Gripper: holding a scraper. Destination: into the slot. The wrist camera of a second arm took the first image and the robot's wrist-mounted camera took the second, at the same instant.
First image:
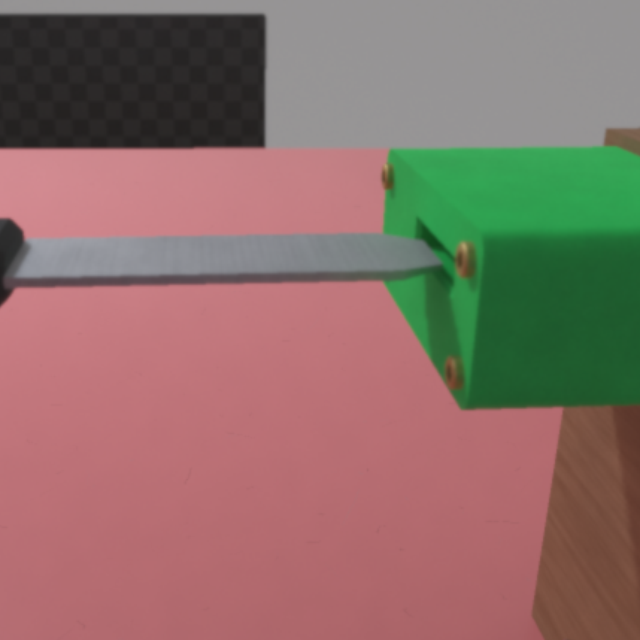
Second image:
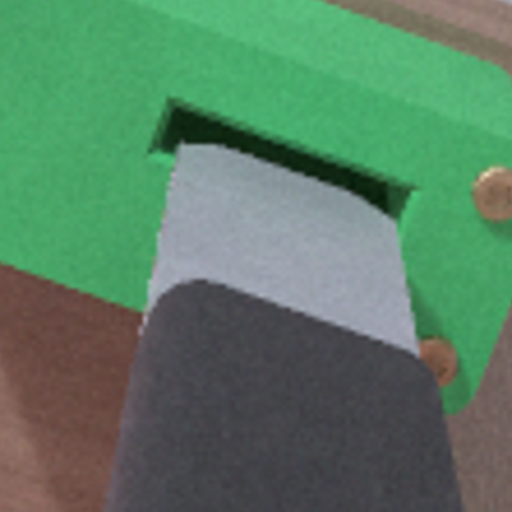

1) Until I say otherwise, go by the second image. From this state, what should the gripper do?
It's lined up and straight, so guide it straight in.
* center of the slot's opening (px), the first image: (433, 254)
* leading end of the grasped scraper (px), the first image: (432, 254)
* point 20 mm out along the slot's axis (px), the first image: (321, 256)
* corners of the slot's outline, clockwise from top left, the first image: (417, 221), (454, 262), (451, 292), (415, 246)
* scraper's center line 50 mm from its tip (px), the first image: (148, 259)
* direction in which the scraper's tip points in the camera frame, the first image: [1.00, -0.02, 0.06]
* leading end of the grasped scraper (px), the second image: (284, 173)
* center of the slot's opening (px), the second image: (284, 172)
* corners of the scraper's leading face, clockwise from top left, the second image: (221, 145), (350, 192), (347, 200), (218, 154)
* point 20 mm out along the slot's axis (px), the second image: (285, 217)
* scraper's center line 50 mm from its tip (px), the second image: (285, 299)
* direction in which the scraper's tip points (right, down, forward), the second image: [0.00, -0.24, 0.97]
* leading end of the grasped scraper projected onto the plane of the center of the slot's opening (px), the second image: (284, 172)
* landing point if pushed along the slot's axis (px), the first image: (433, 254)
